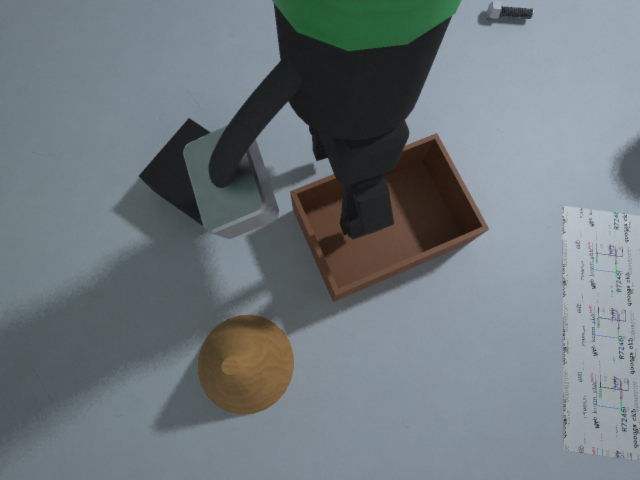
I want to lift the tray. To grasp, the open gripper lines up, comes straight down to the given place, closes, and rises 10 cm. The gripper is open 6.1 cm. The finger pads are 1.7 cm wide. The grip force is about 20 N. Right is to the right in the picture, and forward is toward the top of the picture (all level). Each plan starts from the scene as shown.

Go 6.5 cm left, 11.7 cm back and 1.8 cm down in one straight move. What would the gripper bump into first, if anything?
The tray

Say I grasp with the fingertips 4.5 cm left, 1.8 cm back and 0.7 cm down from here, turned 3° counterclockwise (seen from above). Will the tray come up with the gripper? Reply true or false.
false

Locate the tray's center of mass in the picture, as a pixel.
(383, 220)

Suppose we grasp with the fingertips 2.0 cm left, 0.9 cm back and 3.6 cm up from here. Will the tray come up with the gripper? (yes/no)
no

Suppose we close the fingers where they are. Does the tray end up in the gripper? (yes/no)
yes

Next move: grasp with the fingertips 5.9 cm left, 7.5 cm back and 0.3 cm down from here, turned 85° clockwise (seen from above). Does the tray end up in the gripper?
No.
